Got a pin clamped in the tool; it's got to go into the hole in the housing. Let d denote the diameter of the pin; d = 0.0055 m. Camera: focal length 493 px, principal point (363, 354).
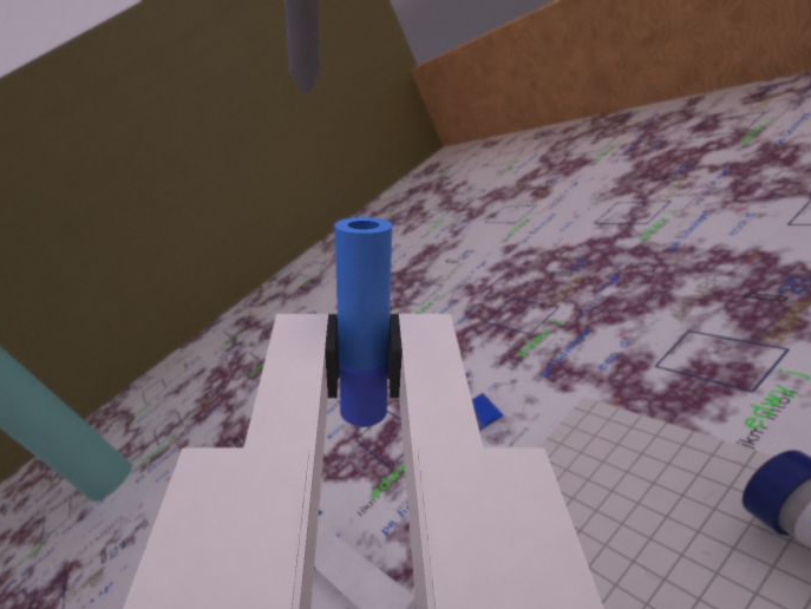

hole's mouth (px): (363, 224)
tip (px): (306, 91)
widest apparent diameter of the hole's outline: 32 px
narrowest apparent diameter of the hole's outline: 9 px
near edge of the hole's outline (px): (364, 229)
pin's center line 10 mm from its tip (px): (302, 24)
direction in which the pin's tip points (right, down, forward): [0.00, 0.87, 0.50]
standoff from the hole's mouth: 27.3 mm
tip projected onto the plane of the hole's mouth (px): (313, 242)
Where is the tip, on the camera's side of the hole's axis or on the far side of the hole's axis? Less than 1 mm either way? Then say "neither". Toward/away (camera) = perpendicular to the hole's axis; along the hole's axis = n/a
camera's side
